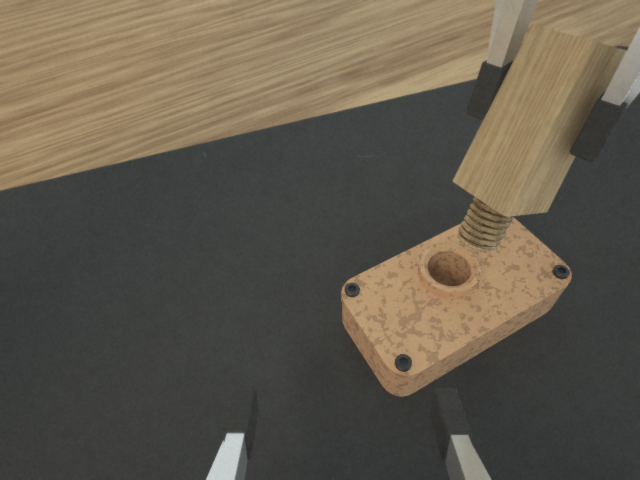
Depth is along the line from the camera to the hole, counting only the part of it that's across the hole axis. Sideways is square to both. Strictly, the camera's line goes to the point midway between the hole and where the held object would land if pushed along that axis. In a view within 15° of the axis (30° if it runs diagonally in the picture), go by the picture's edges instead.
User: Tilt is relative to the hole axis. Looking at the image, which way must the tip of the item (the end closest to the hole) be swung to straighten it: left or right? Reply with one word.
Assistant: right
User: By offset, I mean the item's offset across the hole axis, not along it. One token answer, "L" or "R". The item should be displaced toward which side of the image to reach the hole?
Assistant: L
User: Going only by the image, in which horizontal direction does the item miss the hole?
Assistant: Rightward
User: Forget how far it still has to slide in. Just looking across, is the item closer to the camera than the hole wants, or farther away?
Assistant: farther away
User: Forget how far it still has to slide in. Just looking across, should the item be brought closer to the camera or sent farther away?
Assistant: closer
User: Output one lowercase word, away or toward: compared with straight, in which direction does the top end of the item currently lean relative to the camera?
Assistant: away
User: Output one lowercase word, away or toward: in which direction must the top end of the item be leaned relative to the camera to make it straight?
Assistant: toward
